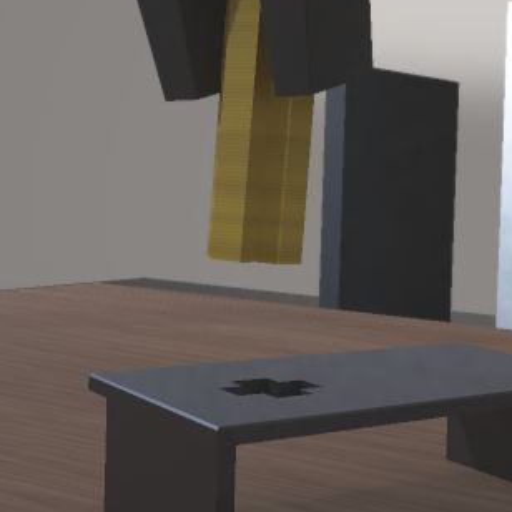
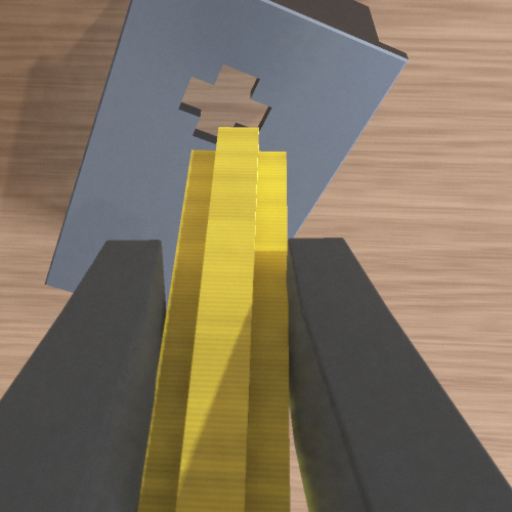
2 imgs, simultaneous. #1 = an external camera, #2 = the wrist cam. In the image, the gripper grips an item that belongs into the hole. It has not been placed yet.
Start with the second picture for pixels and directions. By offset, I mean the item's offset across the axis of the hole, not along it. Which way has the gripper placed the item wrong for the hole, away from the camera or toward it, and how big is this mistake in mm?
Toward the camera, 2.0 mm.
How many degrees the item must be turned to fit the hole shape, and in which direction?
23.0° clockwise
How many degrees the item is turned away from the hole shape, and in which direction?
23.0° counterclockwise
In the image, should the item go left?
Yes
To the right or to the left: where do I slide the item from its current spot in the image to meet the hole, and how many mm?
To the left, 3.0 mm
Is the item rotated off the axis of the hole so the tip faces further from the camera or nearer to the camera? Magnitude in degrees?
2.8° nearer
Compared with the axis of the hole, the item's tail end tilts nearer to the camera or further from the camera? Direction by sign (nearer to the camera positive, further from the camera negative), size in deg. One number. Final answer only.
-2.8
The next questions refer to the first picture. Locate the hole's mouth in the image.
[271, 387]
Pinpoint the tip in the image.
[253, 260]
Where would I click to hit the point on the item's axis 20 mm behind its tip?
[263, 143]
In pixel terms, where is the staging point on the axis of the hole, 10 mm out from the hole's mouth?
[273, 329]
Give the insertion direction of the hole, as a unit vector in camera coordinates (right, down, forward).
[-0.04, 1.00, 0.04]
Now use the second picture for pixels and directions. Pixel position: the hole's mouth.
[225, 108]
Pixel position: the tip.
[238, 166]
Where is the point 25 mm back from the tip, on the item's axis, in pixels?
[231, 278]
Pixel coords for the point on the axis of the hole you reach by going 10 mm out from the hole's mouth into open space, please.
[223, 137]
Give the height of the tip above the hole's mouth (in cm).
2.18
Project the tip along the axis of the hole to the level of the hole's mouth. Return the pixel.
[241, 99]
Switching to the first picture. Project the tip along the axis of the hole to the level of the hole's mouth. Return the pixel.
[250, 387]
